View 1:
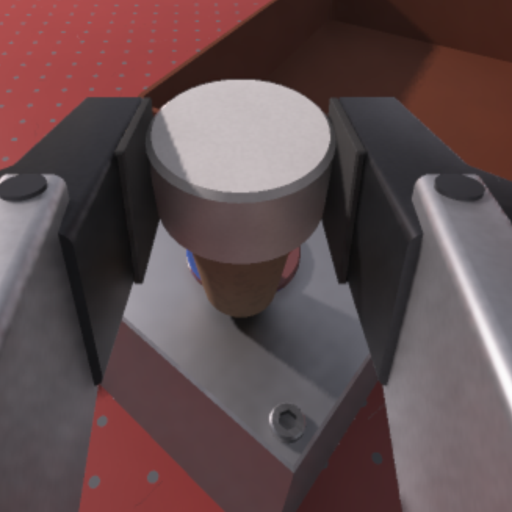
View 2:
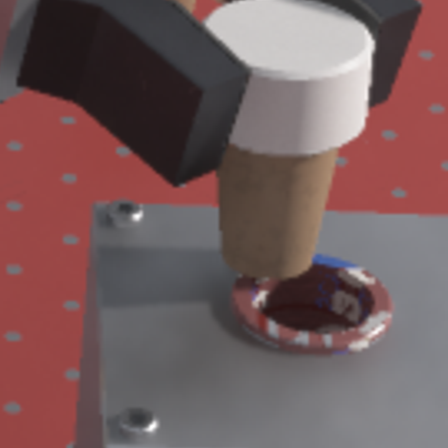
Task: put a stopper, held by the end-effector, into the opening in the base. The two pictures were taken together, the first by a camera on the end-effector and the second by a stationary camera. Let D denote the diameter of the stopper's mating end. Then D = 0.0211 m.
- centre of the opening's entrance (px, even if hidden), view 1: (243, 245)
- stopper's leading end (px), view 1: (240, 284)
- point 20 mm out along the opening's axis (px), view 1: (246, 185)
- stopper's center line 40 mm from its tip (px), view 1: (240, 147)
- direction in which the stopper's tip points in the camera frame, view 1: [0.00, 0.71, 0.71]
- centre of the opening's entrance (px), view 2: (312, 297)
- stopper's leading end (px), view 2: (266, 256)
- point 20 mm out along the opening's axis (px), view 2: (323, 200)
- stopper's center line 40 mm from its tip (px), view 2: (284, 53)
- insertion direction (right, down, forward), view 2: [-0.03, 0.84, 0.53]
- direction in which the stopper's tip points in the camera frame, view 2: [-0.02, 0.87, 0.49]
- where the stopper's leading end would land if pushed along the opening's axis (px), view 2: (265, 263)
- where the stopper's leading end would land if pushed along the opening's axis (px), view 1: (240, 288)
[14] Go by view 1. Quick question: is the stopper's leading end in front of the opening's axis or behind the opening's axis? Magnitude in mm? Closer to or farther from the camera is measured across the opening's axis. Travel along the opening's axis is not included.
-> in front, 12 mm
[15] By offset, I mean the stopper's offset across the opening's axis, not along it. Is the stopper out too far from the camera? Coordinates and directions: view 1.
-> No
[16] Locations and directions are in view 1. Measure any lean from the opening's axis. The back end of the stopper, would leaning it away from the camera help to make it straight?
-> Yes
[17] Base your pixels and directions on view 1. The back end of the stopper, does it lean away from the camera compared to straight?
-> No
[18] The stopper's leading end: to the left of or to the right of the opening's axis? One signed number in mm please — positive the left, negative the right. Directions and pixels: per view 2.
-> 9
